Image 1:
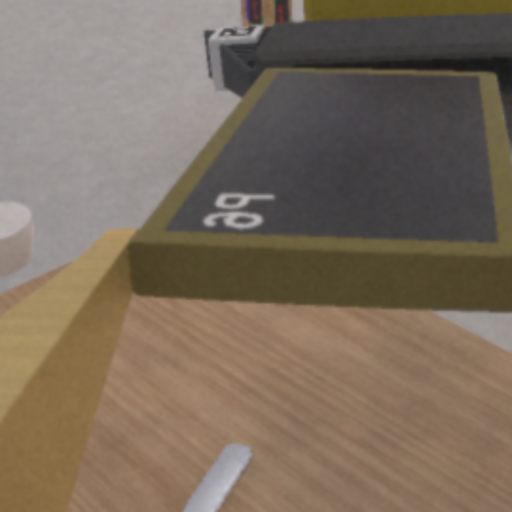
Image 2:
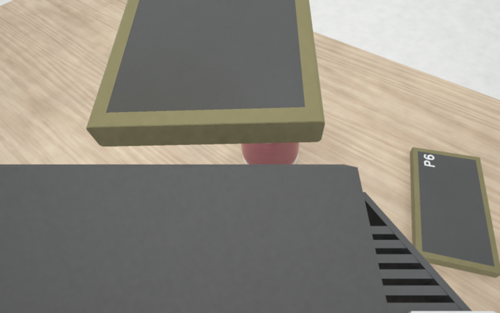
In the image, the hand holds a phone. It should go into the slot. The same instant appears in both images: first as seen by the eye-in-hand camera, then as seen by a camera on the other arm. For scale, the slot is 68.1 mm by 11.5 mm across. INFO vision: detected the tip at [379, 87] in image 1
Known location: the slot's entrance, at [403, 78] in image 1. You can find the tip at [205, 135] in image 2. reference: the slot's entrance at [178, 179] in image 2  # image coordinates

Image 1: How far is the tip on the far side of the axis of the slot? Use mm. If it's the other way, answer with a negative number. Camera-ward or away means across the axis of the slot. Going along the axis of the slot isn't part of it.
-0.5
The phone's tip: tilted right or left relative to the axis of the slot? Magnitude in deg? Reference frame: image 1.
right, 1°
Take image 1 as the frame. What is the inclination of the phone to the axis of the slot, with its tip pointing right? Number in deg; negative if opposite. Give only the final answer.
1
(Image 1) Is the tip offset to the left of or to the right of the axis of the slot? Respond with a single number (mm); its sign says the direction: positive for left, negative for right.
6.6
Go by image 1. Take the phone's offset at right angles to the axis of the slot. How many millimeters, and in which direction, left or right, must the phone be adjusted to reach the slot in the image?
6.6 mm, right
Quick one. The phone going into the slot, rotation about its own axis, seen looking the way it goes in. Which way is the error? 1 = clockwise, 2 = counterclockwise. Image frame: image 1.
1
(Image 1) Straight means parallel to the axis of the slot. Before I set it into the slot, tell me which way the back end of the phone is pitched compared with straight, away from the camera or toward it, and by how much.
Toward the camera by 3°
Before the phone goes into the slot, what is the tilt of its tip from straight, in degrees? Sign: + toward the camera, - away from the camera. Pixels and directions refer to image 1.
-3°
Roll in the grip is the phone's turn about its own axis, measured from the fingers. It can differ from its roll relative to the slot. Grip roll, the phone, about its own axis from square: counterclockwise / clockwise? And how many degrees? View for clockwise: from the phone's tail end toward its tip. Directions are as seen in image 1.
0°
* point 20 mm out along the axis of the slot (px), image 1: [401, 99]
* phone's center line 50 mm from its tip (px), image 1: [364, 139]
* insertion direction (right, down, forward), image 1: [0.09, -0.40, 0.91]
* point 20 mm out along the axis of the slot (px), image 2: [186, 121]
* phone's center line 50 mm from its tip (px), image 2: [216, 21]
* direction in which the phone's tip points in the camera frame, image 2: [-0.01, 0.86, -0.51]
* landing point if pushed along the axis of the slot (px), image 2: [201, 175]
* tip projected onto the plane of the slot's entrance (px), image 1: [381, 73]
